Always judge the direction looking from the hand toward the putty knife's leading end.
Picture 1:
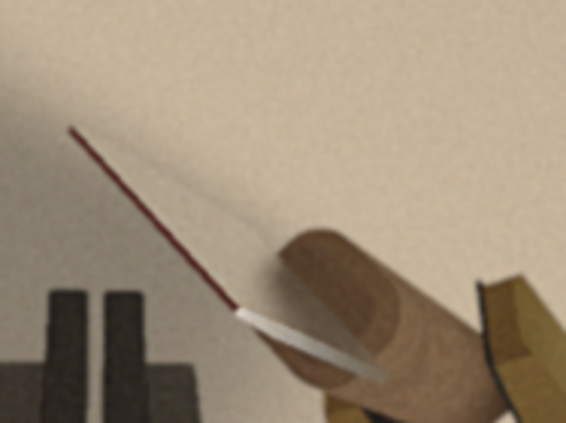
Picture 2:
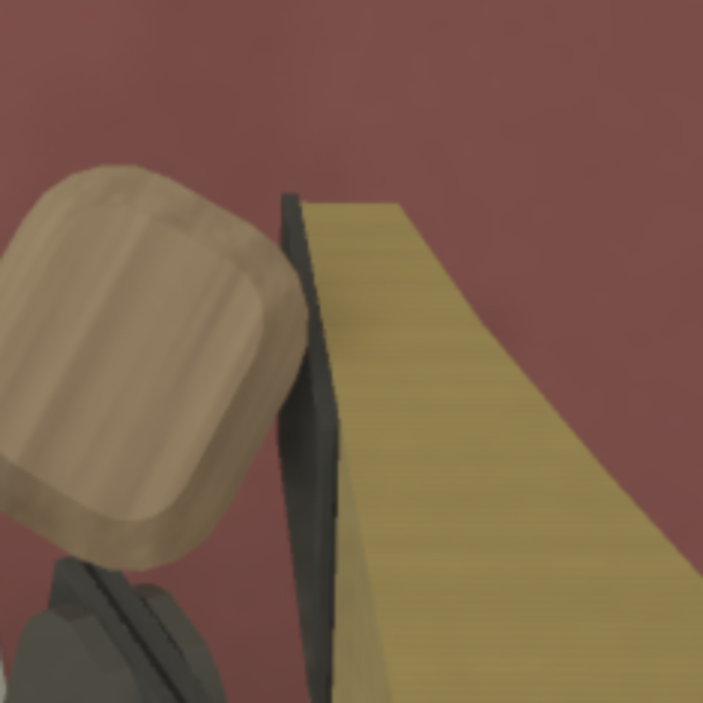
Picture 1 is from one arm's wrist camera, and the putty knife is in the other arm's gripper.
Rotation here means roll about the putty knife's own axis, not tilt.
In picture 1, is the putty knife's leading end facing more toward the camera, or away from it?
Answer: Toward
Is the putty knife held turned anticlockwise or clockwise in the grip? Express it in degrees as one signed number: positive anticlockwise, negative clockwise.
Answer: -29
